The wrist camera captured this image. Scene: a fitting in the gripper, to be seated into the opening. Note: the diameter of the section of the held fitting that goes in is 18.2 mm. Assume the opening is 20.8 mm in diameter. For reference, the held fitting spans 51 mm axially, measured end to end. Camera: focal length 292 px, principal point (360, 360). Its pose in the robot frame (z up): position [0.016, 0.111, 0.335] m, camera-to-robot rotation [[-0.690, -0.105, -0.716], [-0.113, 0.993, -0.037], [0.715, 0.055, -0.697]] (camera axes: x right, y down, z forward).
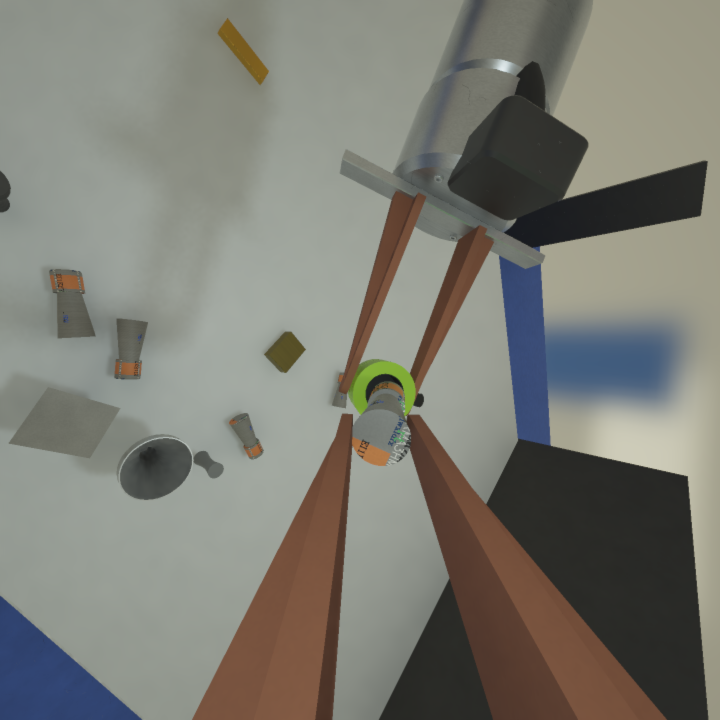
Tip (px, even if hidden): (388, 397)
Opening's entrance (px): (384, 393)
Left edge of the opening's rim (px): (366, 394)
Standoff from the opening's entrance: 3.0 mm
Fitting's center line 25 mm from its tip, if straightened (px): (402, 407)
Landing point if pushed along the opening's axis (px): (386, 396)
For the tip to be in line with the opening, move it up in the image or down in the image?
Up
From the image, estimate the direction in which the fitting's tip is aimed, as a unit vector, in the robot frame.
[-0.78, -0.22, -0.58]
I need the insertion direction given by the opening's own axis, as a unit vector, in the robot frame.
[-0.58, -0.08, -0.81]
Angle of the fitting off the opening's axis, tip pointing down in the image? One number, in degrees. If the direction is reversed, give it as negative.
-6
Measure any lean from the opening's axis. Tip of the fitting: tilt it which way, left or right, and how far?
18° to the left
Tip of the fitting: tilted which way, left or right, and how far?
18° to the right
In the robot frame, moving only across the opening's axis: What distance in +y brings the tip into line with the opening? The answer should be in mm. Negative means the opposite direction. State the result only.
-1.5
